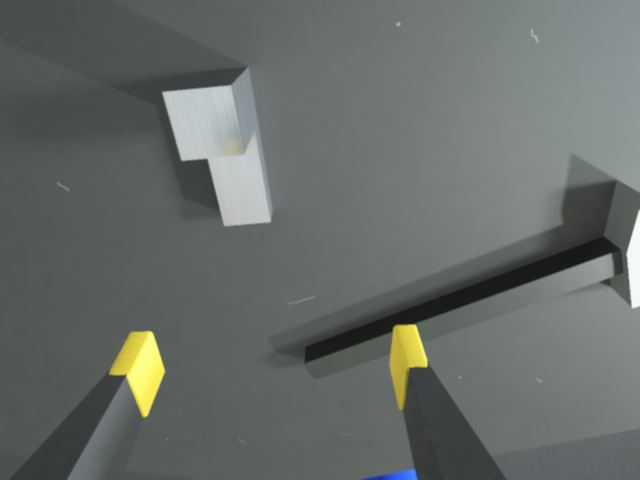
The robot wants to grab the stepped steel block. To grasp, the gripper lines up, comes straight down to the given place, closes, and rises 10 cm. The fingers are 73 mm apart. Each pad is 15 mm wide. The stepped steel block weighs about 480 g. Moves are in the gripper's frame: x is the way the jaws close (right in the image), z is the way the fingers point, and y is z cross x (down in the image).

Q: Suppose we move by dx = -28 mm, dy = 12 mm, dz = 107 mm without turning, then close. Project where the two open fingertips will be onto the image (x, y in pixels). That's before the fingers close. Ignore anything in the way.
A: [177, 222] and [306, 220]

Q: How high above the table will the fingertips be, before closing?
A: 20 mm

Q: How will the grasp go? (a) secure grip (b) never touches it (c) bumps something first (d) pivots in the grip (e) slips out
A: b

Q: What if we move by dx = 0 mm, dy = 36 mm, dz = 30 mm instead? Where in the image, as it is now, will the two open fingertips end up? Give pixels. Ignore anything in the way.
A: [201, 357] and [372, 352]

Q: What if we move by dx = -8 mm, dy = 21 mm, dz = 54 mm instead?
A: [190, 295] and [348, 291]

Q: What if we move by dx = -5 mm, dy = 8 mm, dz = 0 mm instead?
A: [148, 369] and [373, 363]

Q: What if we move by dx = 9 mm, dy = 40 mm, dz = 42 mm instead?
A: [228, 341] and [387, 337]
